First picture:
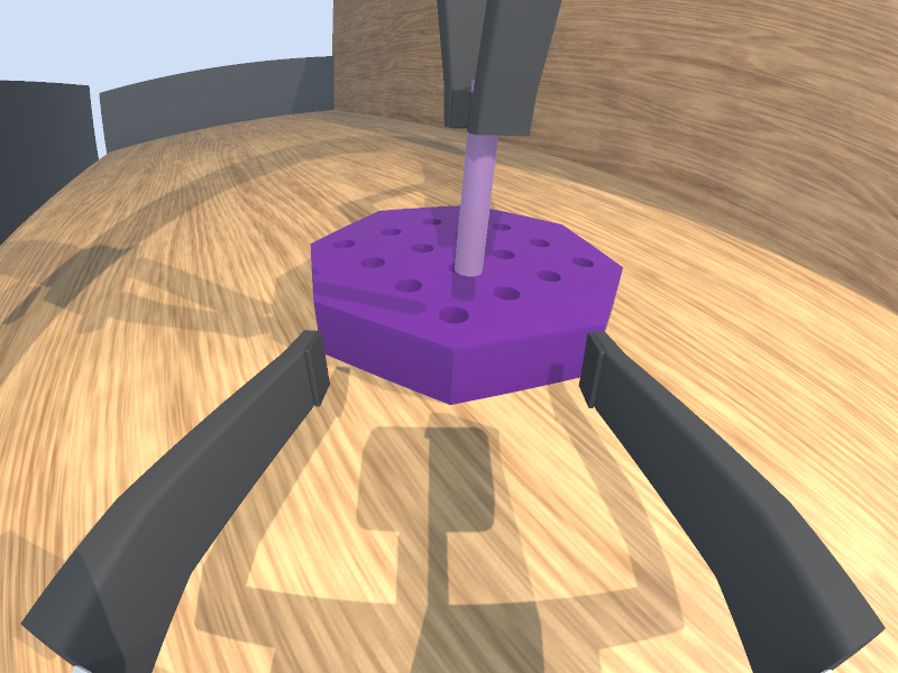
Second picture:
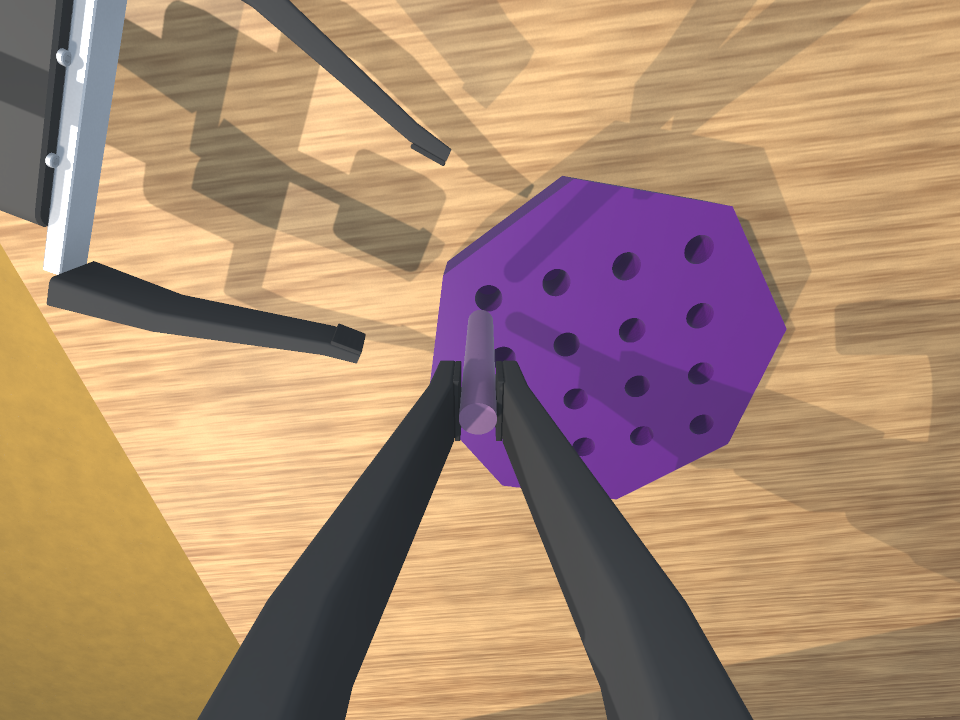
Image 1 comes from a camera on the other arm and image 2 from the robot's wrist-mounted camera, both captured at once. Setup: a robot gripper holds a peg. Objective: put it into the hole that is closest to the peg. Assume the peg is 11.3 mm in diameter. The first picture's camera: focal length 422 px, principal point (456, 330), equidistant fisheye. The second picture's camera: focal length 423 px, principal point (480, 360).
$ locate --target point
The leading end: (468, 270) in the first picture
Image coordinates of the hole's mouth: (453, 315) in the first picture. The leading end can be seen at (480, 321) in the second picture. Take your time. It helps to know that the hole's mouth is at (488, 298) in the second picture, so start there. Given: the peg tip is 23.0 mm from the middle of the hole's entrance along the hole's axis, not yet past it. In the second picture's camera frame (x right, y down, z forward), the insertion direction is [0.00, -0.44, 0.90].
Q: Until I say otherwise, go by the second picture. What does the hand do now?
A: Move the peg 4 mm right and 3 mm towards the camera. Then guide it straight in.
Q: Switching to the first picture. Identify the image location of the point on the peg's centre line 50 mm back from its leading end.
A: (481, 148)
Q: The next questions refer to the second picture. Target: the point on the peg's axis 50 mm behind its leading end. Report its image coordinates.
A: (479, 376)
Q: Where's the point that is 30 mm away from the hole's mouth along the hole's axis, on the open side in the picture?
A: (489, 319)
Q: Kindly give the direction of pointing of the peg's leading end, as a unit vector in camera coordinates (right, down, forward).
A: [0.01, -0.46, 0.89]
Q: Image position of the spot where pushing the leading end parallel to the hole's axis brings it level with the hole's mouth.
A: (480, 305)
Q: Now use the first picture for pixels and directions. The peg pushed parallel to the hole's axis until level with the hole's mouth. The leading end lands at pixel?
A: (464, 317)
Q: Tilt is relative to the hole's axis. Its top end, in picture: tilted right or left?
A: right
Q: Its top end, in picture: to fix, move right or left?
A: left
